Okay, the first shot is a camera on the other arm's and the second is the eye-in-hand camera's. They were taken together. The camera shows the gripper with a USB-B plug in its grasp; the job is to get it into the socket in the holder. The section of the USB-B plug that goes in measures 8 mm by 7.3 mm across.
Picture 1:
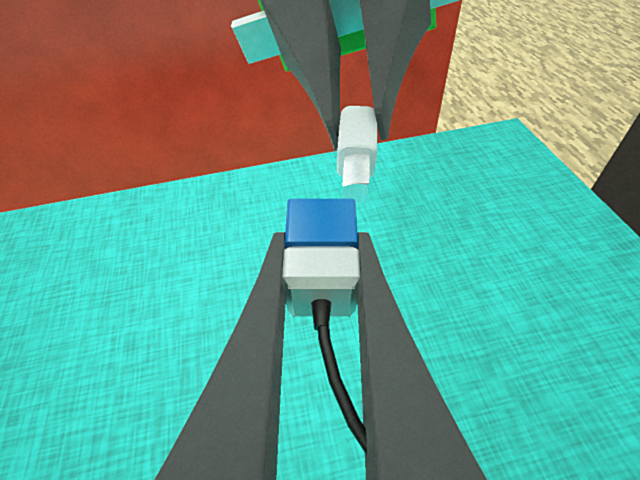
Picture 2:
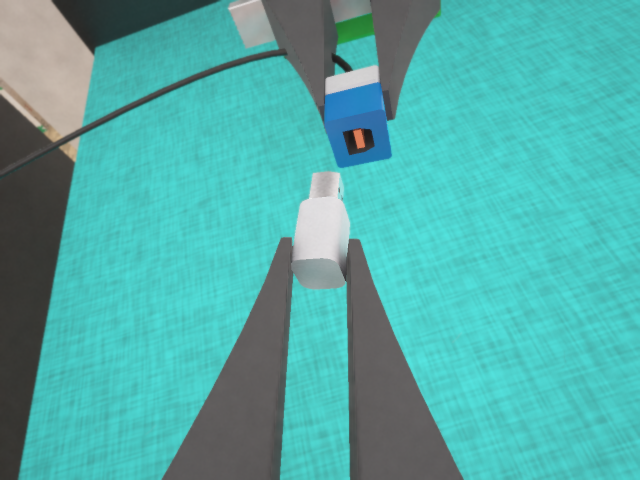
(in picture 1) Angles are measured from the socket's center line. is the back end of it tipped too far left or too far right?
right
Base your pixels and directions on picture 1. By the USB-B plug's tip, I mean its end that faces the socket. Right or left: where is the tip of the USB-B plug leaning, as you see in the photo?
left
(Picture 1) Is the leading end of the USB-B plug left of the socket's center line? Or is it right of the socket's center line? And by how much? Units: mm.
9 mm right
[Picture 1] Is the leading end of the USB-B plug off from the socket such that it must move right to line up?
no
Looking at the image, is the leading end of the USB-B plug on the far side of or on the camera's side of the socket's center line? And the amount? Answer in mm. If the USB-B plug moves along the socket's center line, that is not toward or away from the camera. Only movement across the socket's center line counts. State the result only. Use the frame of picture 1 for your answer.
3 mm to the far side
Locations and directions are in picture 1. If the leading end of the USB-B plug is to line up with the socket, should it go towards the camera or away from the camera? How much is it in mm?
3 mm towards
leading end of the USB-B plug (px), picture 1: (355, 193)
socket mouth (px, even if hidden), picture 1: (321, 221)
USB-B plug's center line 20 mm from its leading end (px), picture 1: (357, 146)
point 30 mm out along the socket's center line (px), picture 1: (321, 145)
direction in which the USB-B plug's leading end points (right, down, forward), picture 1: [-0.08, 0.82, -0.56]
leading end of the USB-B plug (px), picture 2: (329, 181)
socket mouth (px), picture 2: (359, 141)
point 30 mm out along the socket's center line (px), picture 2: (364, 220)
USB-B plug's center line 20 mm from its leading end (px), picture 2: (322, 238)
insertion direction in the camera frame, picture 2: [0.02, -0.81, 0.58]
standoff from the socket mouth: 12 mm
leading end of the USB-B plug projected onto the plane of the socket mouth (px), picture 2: (329, 153)
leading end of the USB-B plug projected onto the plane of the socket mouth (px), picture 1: (357, 226)
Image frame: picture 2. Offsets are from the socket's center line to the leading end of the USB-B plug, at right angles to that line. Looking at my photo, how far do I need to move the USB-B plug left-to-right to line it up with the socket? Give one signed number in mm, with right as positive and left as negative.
+9 mm
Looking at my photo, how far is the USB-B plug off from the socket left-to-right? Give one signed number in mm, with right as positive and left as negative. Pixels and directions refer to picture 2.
-9 mm
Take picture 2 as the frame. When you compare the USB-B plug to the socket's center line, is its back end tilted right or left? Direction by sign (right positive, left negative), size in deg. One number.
-5
